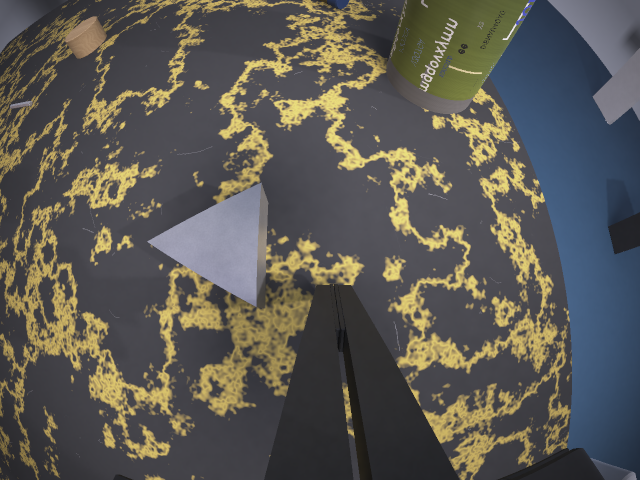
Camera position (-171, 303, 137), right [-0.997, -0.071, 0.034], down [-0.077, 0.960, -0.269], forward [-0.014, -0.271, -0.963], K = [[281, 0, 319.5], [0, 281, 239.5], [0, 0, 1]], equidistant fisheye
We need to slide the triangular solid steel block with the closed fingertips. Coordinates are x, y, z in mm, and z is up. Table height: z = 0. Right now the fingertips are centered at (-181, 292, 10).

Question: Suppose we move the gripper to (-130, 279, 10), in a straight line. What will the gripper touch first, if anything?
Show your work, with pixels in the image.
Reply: Path of the gripper's tip: (333, 294) to (227, 257)
Height above the table: 10 mm to 10 mm
After 24 mm, a finger hits the triangular solid steel block at (255, 306).
Answer: The triangular solid steel block
